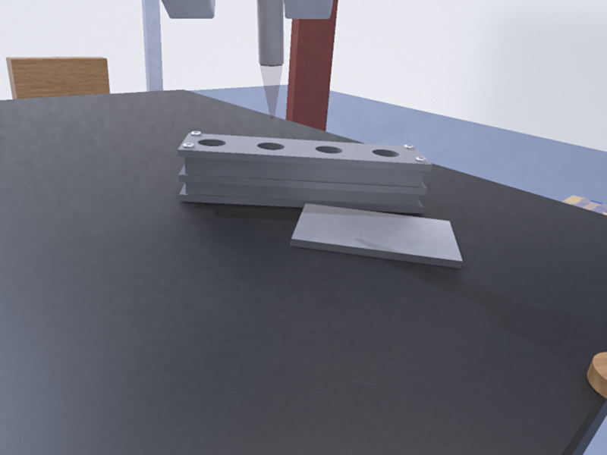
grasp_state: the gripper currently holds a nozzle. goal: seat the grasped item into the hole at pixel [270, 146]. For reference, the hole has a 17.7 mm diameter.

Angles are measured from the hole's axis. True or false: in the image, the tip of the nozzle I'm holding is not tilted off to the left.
True
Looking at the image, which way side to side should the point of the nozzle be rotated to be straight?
Left
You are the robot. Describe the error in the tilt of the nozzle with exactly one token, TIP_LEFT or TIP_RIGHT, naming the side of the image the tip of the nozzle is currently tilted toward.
TIP_RIGHT
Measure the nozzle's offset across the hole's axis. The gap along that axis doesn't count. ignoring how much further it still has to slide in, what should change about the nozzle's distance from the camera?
make it farther
